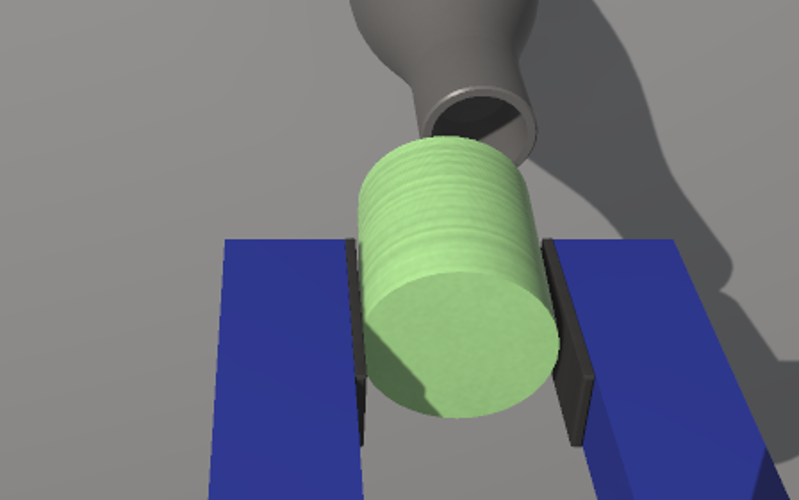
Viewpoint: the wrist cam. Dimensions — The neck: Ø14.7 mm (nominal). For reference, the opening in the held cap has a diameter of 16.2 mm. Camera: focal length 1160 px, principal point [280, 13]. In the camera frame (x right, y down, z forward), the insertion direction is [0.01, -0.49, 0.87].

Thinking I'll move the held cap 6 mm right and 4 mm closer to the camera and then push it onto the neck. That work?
No. Swing the held cap's tail end 3° right, pivoting on its leading end. Then make that move, and guide it straight on.
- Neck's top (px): [479, 136]
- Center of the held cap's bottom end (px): [443, 204]
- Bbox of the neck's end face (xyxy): [420, 87, 537, 183]
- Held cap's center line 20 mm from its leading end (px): [455, 321]
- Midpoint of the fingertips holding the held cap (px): [445, 270]
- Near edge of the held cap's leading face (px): [427, 136]
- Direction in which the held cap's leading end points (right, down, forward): [0.06, -0.49, 0.87]
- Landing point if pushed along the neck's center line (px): [437, 172]
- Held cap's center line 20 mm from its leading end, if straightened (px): [463, 321]
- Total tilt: 3°
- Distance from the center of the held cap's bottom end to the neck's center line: 7 mm
